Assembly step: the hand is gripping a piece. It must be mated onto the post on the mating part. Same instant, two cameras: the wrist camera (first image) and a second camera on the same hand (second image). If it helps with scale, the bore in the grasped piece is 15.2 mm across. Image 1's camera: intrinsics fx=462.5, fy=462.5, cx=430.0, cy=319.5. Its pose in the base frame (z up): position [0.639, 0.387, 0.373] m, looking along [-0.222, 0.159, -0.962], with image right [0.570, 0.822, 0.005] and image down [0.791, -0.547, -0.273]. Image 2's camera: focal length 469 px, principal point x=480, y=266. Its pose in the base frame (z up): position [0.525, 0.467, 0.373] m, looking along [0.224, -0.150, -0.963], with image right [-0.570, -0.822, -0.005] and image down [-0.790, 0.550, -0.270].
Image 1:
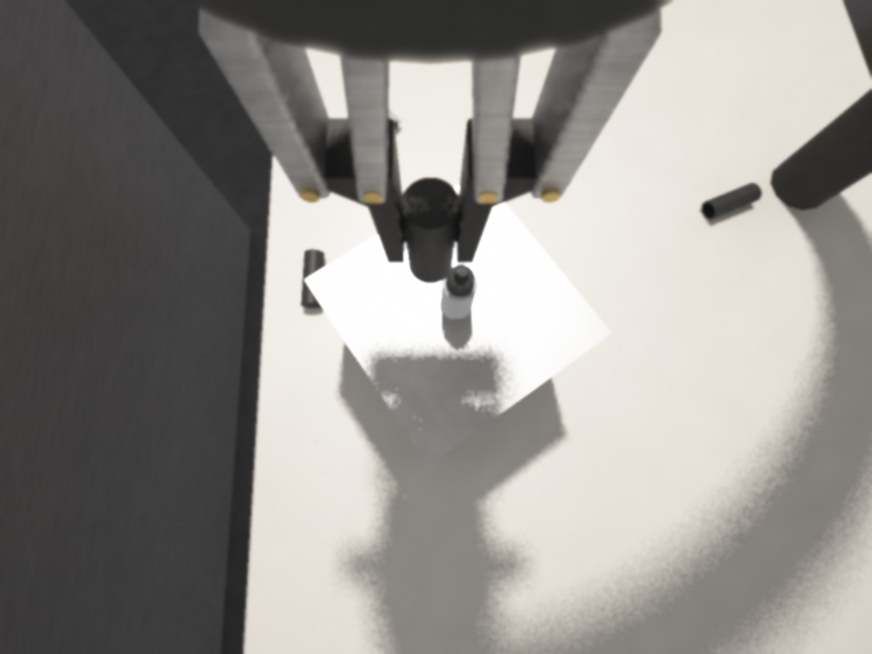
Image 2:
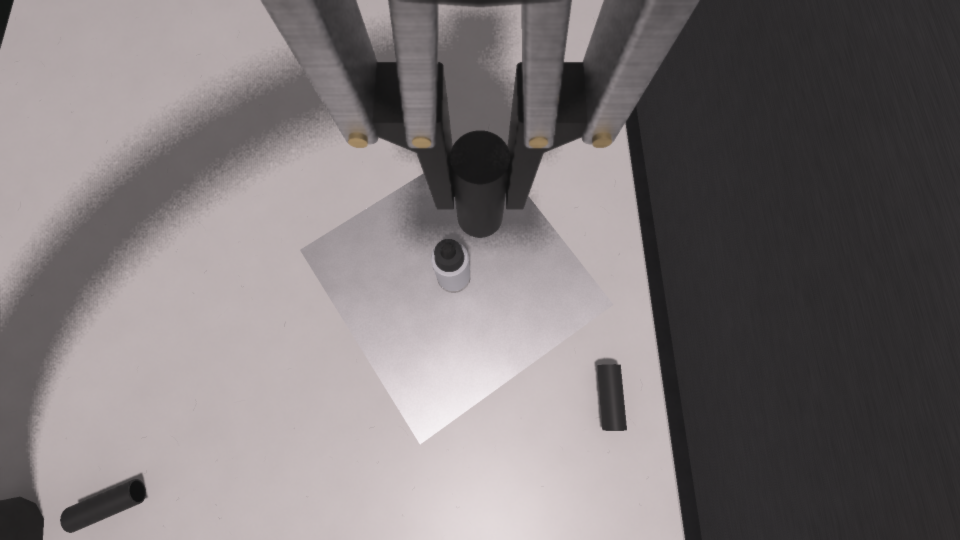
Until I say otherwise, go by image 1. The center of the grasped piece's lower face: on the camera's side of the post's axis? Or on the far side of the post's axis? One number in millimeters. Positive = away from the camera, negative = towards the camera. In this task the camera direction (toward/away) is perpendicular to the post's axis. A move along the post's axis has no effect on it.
-7
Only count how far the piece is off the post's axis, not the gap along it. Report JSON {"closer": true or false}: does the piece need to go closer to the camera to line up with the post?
{"closer": false}
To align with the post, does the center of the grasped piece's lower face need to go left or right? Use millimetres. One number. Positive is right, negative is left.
+14
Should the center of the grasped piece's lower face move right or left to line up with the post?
right
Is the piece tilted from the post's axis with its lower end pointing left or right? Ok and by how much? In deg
0°
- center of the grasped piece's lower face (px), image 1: x=430, y=263
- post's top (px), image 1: x=462, y=272
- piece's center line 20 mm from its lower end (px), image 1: x=430, y=241
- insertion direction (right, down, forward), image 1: [0.00, 0.27, 0.96]
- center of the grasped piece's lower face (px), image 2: x=480, y=216
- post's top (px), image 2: x=447, y=248
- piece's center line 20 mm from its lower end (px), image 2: x=480, y=195
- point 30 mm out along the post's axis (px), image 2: x=441, y=223
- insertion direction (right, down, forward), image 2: [0.00, 0.27, 0.96]
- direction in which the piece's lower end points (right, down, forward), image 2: [0.00, 0.27, 0.96]
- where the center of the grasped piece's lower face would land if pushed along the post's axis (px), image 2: x=480, y=236
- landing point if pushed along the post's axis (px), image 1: x=430, y=283
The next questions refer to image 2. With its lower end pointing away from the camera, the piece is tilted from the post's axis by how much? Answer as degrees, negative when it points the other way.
0
